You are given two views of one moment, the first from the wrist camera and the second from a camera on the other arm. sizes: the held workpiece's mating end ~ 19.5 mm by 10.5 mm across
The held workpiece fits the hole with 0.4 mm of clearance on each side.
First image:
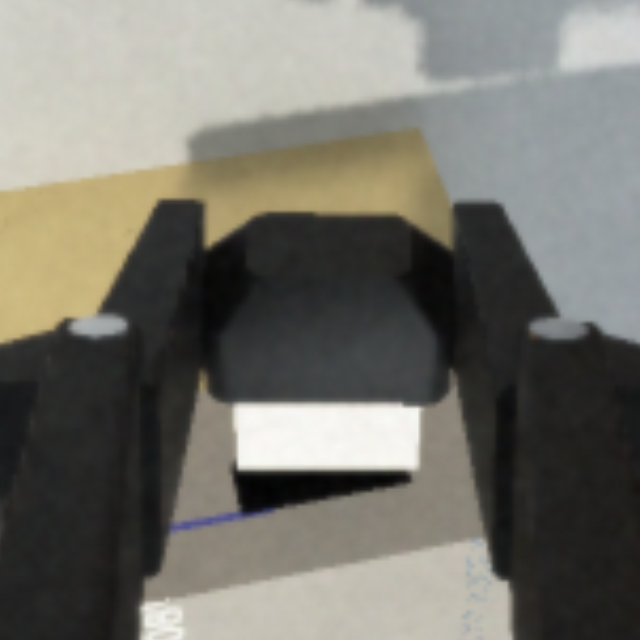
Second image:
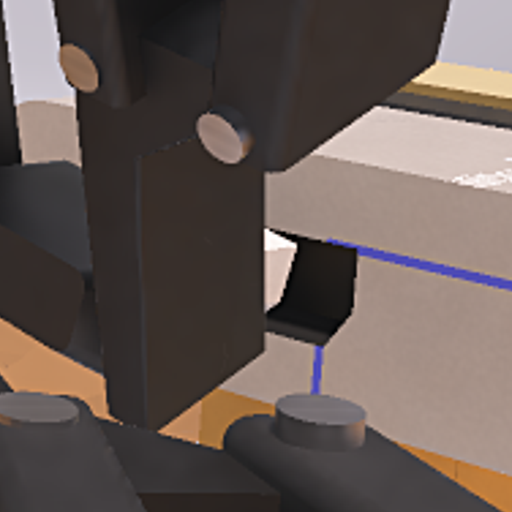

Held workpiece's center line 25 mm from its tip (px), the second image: [47, 275]

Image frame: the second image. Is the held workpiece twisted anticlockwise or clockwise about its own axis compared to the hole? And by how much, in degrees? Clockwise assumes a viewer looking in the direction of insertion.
Clockwise, 13 degrees
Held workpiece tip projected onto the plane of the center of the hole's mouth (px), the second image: [272, 241]
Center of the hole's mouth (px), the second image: [271, 281]
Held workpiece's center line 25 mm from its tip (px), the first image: [328, 276]
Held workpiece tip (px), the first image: [327, 431]
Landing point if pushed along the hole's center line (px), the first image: [327, 489]
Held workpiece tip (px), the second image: [208, 251]
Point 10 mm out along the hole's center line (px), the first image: [317, 405]
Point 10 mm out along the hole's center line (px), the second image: [211, 290]
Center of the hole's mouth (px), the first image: [317, 460]

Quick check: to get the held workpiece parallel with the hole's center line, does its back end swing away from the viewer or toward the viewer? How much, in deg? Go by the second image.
0 degrees
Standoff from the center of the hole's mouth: 11 mm

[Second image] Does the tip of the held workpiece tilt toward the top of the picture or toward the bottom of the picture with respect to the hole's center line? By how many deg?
0 degrees

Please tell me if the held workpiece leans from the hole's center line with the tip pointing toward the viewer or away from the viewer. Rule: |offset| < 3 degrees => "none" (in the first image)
none
